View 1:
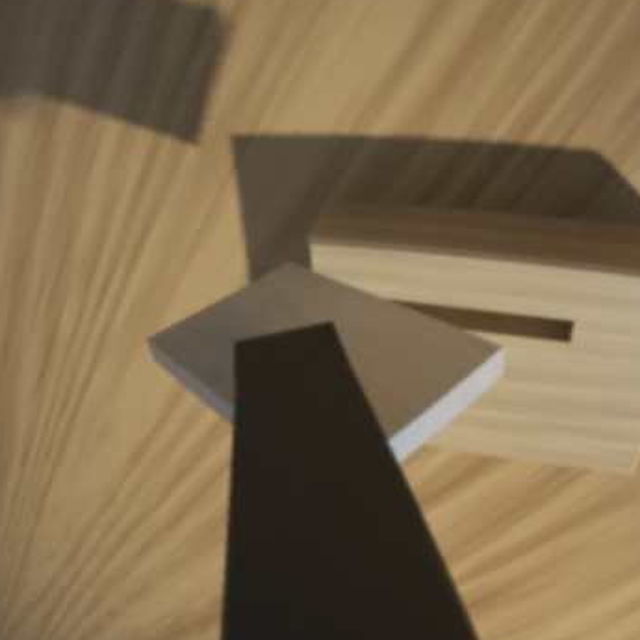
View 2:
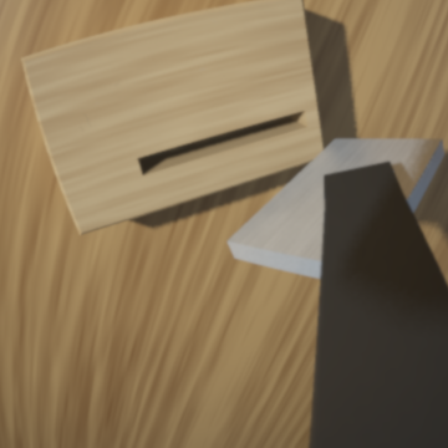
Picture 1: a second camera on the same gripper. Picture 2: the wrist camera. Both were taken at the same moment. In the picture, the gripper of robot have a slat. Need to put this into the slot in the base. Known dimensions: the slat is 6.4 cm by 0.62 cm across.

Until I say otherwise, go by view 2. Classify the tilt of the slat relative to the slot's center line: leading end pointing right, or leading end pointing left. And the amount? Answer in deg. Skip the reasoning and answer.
left, 30.3°

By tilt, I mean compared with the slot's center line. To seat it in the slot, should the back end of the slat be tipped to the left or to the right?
left

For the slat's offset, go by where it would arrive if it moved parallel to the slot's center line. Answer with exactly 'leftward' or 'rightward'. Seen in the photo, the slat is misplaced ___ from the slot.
rightward

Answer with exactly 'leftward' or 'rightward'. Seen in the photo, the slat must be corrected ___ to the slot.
leftward

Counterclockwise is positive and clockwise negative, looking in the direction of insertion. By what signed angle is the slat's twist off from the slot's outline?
+6.3°

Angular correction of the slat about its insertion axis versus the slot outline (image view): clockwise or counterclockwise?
clockwise

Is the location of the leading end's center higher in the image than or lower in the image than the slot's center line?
lower

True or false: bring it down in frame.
False

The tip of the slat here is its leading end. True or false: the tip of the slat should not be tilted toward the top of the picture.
False

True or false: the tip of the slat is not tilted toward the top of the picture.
True
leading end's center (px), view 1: (382, 309)
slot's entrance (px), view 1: (451, 317)
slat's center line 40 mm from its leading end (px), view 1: (232, 403)
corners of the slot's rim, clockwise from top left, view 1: (332, 292), (574, 320), (570, 343), (333, 314)
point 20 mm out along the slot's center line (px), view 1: (441, 362)
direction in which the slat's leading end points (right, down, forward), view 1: [0.82, -0.44, 0.36]
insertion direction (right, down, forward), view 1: [0.44, -0.50, 0.75]
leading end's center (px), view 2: (291, 189)
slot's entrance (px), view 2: (226, 141)
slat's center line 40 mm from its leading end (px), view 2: (406, 198)
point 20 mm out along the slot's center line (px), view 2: (241, 157)
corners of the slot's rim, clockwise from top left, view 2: (137, 158), (305, 110), (307, 126), (142, 175)
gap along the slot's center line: 23.5 mm
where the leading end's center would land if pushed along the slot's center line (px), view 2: (267, 167)
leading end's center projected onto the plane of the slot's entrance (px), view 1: (401, 261)
